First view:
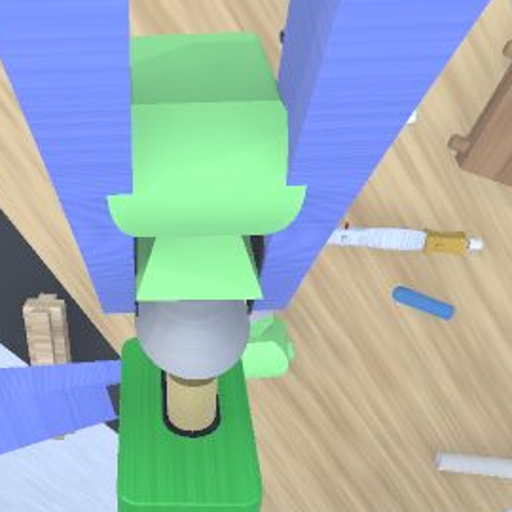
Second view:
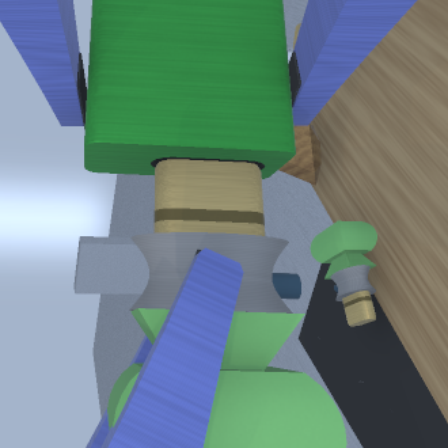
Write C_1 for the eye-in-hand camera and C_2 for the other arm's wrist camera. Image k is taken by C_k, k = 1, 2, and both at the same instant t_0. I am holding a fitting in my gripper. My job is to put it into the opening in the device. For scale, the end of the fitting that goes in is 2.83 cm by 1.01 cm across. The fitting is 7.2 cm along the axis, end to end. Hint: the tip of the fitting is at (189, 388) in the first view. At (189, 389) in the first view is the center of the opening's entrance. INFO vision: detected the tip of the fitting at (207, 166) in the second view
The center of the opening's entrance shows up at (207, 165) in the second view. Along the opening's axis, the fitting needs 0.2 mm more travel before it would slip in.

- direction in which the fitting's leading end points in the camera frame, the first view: [0.05, 0.81, 0.59]
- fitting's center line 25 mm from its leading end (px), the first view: (192, 295)
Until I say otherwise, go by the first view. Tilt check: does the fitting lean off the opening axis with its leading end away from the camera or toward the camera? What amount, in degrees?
0°
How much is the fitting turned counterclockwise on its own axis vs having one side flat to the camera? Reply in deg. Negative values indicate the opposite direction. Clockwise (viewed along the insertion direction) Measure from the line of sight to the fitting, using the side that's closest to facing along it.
+4
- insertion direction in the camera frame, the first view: [0.05, 0.81, 0.59]
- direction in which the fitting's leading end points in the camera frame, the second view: [0.03, -0.93, 0.36]
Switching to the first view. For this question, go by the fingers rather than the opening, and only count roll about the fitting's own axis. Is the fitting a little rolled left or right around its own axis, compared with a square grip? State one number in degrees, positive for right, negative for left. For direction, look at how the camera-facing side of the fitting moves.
-1
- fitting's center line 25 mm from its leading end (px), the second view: (210, 262)
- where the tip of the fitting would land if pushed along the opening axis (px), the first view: (189, 388)
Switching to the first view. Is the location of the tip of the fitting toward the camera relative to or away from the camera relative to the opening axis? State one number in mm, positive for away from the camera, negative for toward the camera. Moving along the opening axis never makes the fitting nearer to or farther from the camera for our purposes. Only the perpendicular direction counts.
0
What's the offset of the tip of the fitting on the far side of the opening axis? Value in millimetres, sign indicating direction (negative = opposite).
0
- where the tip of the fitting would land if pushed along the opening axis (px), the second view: (207, 165)
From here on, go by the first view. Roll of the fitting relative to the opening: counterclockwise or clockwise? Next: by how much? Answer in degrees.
0°
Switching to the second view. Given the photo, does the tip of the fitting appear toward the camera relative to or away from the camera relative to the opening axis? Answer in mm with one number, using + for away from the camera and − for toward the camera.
0
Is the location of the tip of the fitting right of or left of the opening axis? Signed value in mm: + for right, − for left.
0
